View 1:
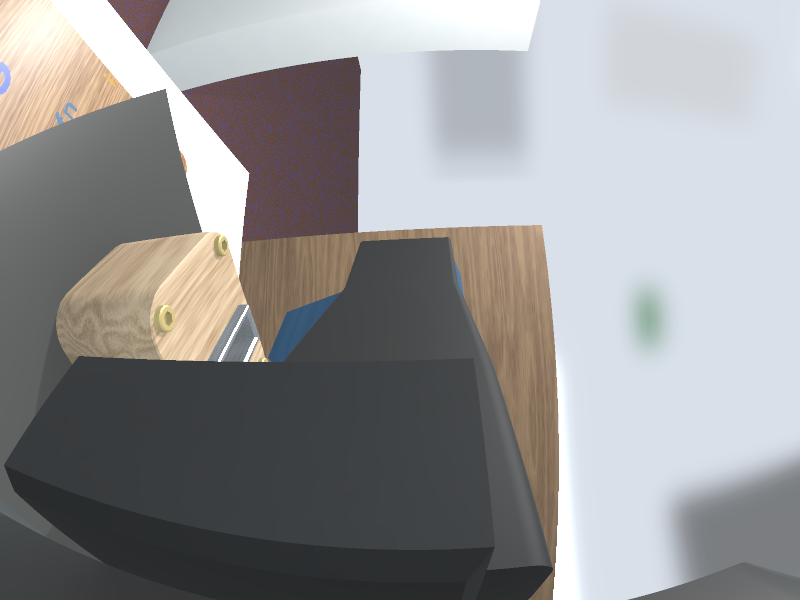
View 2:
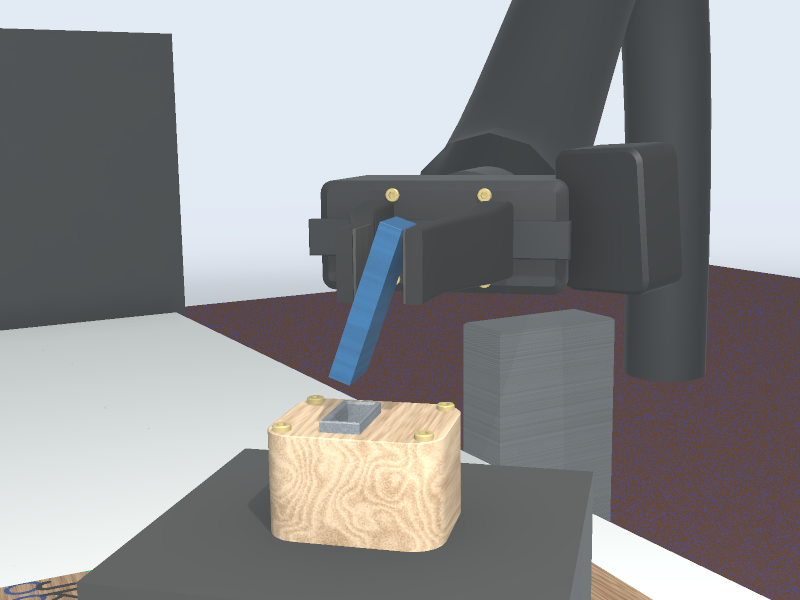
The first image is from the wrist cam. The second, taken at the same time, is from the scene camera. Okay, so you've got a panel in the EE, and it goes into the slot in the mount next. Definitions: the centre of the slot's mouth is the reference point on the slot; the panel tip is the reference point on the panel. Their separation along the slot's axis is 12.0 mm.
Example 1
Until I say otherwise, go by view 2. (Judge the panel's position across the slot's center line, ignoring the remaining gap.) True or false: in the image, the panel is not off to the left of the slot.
False

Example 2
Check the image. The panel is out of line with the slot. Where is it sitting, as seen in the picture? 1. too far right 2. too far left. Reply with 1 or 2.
2

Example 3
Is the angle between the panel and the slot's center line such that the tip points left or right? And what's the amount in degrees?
19 degrees left

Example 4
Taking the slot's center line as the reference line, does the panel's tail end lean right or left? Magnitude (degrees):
19 degrees right

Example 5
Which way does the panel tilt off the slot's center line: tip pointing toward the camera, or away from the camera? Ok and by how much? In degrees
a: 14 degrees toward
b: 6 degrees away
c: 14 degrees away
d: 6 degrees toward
b

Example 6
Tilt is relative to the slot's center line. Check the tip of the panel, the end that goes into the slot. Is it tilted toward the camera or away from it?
Away from it

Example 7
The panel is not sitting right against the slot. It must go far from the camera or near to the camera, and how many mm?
Far from the camera, by 2.2 mm.

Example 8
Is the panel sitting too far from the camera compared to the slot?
No

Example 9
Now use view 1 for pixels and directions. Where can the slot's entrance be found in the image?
(241, 348)

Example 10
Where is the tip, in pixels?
(284, 342)

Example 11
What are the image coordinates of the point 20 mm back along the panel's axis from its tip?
(348, 321)

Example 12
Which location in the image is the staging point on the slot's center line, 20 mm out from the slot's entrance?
(310, 348)

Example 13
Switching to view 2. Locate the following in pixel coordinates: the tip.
(348, 374)

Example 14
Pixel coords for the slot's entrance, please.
(351, 410)

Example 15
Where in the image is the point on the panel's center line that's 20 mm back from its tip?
(368, 313)

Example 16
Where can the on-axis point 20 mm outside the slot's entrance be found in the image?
(349, 346)

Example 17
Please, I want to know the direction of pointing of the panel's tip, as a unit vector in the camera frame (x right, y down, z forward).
[-0.31, 0.92, 0.23]

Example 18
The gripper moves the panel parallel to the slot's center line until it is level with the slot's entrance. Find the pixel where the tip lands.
(348, 413)

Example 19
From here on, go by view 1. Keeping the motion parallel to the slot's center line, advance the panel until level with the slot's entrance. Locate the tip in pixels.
(244, 343)

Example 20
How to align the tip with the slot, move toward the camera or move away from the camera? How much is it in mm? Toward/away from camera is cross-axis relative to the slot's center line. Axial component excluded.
1.7 mm toward

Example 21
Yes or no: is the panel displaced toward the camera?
No

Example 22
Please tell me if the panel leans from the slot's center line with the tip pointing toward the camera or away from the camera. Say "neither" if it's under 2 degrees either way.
away

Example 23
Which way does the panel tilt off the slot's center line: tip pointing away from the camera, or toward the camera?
away
